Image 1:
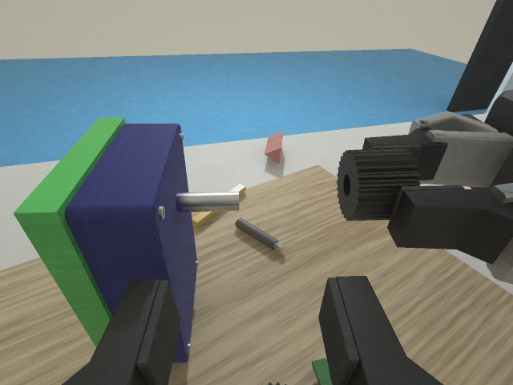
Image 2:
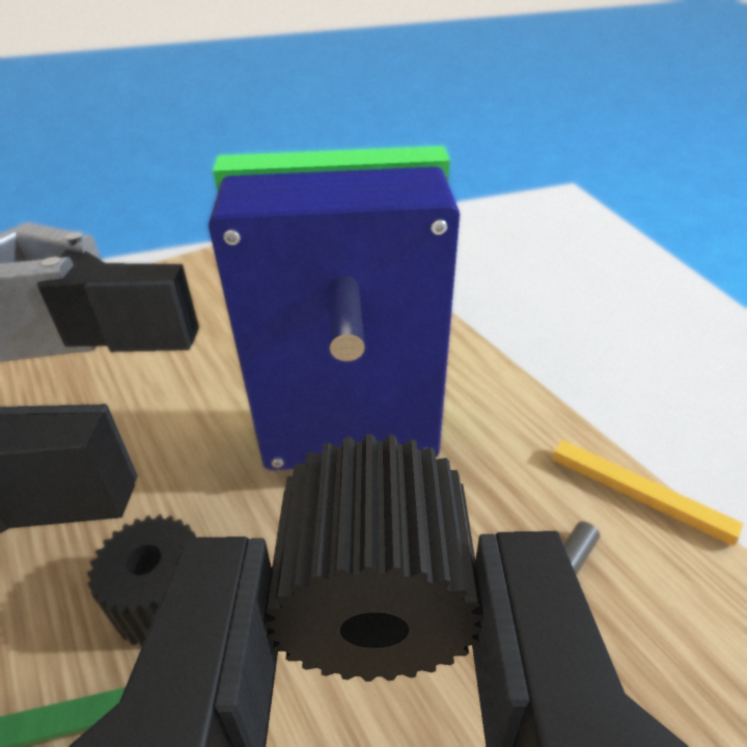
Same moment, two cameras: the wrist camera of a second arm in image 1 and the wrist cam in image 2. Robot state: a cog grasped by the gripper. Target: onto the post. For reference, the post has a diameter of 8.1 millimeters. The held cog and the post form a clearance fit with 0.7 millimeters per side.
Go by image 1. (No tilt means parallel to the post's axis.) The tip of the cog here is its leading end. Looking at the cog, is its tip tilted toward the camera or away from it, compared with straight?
away
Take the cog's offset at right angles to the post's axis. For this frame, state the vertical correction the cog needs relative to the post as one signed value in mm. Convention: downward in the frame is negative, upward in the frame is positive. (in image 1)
-5.8 mm
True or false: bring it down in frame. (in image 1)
True
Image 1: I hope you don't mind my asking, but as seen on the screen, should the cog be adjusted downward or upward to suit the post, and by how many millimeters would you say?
Downward, 5.8 mm
